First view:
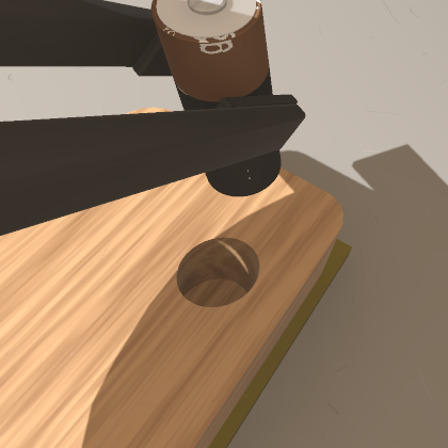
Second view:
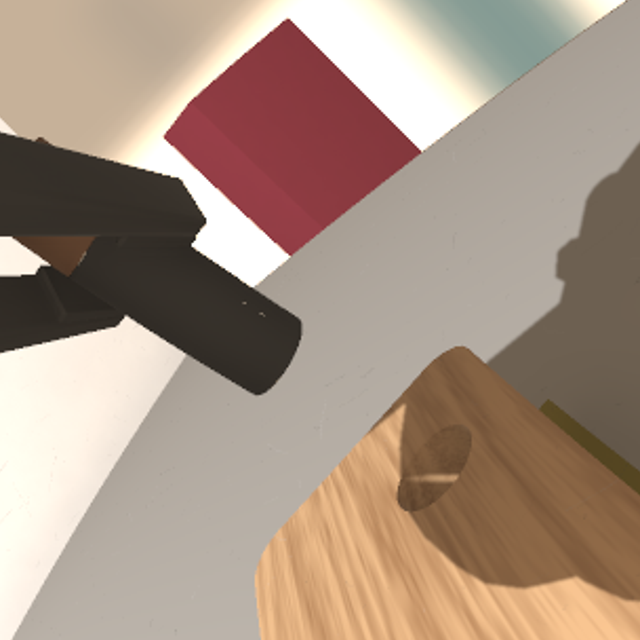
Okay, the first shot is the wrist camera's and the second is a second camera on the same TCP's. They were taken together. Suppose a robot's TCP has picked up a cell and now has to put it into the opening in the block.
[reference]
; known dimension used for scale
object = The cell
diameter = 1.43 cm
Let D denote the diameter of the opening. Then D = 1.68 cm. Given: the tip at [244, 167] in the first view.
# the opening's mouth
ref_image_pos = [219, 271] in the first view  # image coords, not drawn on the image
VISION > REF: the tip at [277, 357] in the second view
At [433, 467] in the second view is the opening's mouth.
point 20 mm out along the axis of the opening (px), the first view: [224, 231]
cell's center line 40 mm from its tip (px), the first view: [217, 47]
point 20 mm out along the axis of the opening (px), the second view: [339, 392]
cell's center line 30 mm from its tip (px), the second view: [119, 253]
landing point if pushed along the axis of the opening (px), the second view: [403, 458]
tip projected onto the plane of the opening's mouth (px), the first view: [234, 228]
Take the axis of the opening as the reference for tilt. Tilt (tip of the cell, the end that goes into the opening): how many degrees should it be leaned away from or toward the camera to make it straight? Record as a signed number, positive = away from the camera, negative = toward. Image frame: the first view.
-4°
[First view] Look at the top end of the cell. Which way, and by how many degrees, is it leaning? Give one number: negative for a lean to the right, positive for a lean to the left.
+10°
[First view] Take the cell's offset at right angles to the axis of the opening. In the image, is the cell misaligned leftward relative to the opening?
No
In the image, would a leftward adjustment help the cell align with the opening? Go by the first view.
Yes
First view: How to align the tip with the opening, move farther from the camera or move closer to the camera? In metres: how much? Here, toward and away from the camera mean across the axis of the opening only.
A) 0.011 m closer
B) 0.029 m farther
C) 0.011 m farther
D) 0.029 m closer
A
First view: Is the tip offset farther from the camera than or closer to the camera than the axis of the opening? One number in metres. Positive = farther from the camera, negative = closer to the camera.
+0.011
